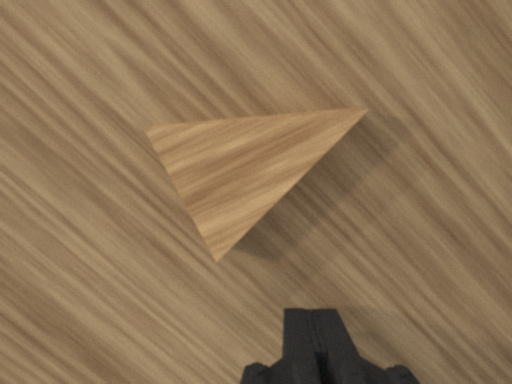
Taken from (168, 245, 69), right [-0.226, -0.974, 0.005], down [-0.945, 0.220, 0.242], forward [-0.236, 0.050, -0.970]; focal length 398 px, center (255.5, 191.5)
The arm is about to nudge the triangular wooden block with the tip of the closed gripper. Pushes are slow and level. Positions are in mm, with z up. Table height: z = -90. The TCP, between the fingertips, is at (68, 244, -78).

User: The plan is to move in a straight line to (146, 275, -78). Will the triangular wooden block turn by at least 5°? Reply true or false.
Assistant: true
